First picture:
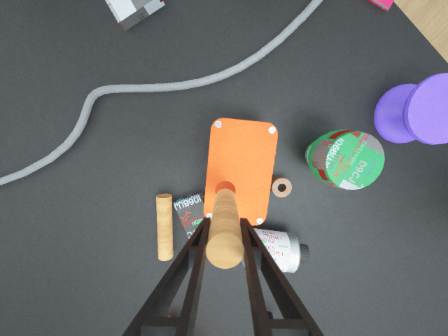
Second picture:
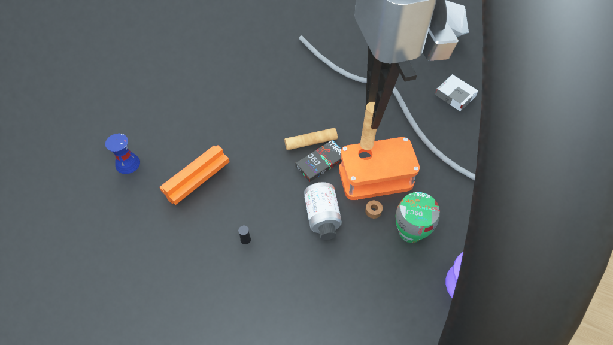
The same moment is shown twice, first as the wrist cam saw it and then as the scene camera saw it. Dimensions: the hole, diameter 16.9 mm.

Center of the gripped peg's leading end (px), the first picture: [225, 198]
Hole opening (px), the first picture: [225, 190]
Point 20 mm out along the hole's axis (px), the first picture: [225, 198]
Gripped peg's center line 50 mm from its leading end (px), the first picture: [225, 231]
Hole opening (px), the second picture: [365, 154]
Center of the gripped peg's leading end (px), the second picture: [366, 144]
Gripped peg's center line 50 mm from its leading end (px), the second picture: [371, 117]
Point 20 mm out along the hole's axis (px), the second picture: [367, 144]
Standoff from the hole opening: 19.3 mm
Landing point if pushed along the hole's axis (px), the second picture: [365, 154]
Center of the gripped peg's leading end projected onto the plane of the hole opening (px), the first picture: [225, 191]
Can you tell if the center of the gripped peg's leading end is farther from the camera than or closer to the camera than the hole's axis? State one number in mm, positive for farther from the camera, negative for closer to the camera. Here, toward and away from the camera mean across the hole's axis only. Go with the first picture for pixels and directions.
0.4
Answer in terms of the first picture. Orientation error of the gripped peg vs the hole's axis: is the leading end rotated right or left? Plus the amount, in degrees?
Left, 0.1°
